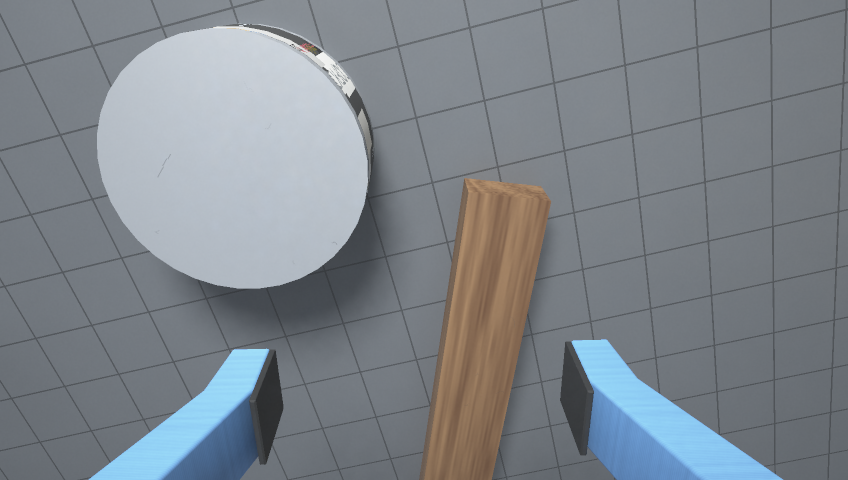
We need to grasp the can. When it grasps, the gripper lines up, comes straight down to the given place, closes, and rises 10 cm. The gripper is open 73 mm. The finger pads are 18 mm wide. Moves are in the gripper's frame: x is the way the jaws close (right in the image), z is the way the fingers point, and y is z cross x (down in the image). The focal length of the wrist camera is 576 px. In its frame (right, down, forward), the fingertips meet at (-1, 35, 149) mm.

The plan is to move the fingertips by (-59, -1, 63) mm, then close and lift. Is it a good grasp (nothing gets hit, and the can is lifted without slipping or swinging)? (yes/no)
no
